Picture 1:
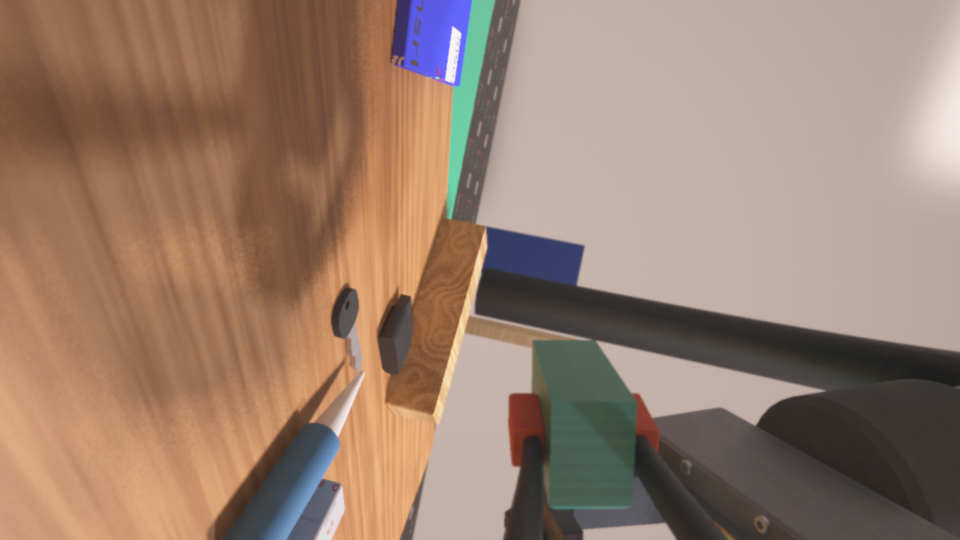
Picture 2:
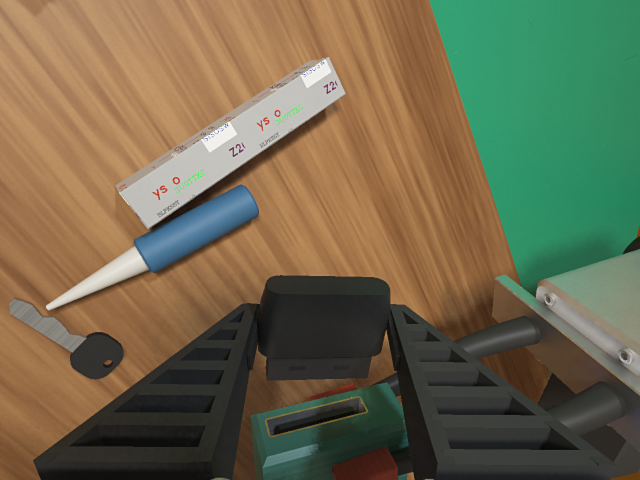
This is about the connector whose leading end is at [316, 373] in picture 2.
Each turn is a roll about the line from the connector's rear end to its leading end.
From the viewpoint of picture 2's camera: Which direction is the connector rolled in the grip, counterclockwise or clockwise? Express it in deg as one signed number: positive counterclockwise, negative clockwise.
9

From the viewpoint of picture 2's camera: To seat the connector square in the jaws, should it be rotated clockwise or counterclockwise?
Clockwise

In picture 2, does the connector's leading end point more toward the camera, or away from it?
Away

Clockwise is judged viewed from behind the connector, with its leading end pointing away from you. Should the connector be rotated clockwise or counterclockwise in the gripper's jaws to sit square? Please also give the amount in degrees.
Clockwise, 9°

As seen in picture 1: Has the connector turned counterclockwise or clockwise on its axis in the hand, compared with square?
Clockwise
